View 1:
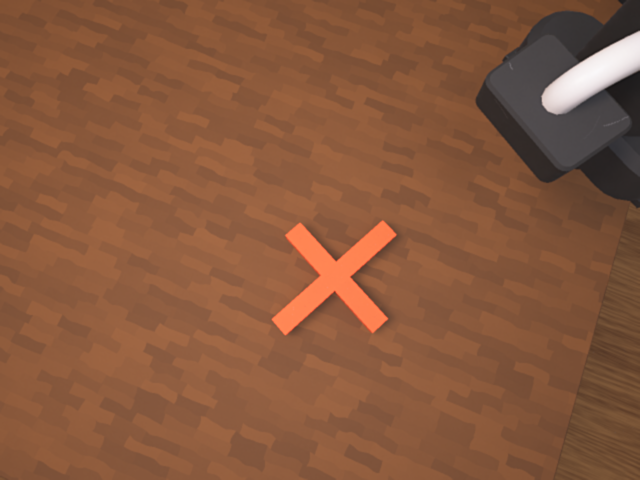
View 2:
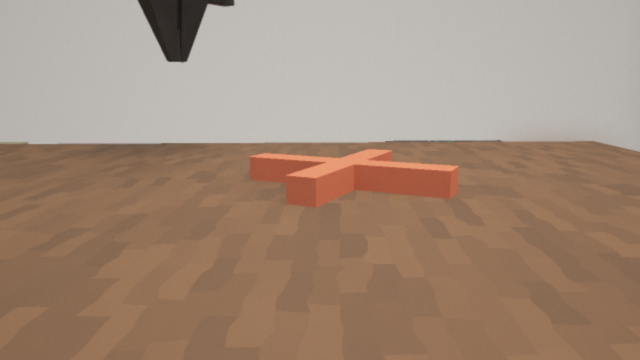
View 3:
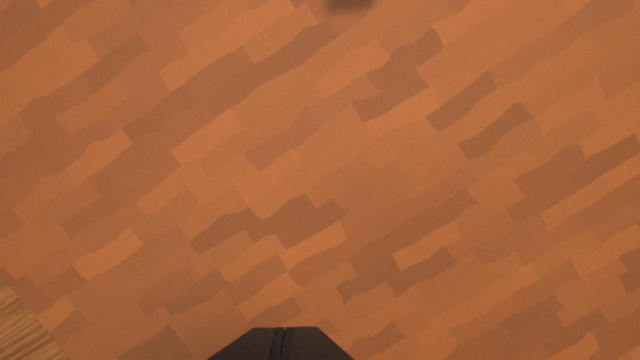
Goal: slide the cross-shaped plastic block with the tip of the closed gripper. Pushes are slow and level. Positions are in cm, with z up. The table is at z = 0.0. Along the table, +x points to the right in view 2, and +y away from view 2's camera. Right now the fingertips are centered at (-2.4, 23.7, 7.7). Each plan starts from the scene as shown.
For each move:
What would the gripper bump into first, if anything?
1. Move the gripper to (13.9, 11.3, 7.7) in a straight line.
Nothing
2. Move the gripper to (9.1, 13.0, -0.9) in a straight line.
The cross-shaped plastic block
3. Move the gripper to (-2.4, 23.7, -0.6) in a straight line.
The table
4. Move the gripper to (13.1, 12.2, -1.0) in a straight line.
The cross-shaped plastic block
